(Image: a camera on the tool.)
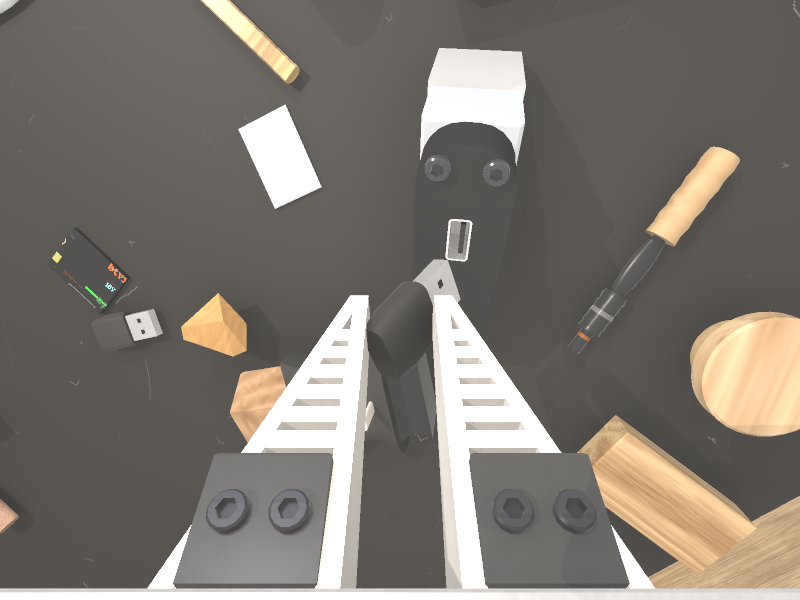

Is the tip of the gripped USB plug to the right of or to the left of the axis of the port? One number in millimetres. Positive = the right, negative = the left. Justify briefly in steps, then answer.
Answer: Tip at [447, 279], port at [458, 240]
Gap along the axis ≈ 13.6 mm
Pushed straight in, it lands at [451, 246]
Its miss has a component of 6.0 px to the left
Scale that way ≈ 3.69 px/mm
Offset = 6.0 / 3.69 = 1.6 mm
So: -1.6
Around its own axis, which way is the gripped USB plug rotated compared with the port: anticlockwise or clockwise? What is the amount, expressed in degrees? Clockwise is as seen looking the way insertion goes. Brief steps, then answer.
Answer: Across its tip, its midline runs from [440, 259] to [453, 298]
Matched to the port, that would run from [449, 261] to [445, 296]
So it's rolled about 24° anticlockwise
So: Anticlockwise, 24°
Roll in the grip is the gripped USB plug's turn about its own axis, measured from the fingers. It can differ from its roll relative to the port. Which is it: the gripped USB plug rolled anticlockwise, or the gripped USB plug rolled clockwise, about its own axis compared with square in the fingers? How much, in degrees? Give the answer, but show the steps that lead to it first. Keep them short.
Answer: Across its tip, its midline runs from [440, 259] to [453, 298]
Square in the fingers, that would run from [449, 261] to [445, 296]
So it's rolled about 24° anticlockwise
So: Anticlockwise, 24°
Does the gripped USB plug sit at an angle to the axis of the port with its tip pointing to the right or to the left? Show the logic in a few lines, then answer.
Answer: Tip at [447, 279]
20 mm back along its center line: [404, 328]
If it were straight, that would be at [439, 338]
The difference has a component of 37.2 px to the left
At about 4.48 px/mm, that's 37.2 / 4.48 = 8.3 mm
Its rear end leans asin(8.3 / 20) = 25° that way, so its tip points to the right
So: Right
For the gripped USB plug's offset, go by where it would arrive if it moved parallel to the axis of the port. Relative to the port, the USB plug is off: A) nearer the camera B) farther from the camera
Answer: B
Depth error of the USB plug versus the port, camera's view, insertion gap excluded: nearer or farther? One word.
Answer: farther
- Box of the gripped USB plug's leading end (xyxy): [433, 259, 461, 299]
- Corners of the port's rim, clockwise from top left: [450, 220], [470, 222], [465, 259], [447, 258]
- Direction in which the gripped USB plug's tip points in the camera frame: [0.55, -0.59, 0.58]
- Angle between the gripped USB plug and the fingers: 34°
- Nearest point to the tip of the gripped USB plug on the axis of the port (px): [454, 273]
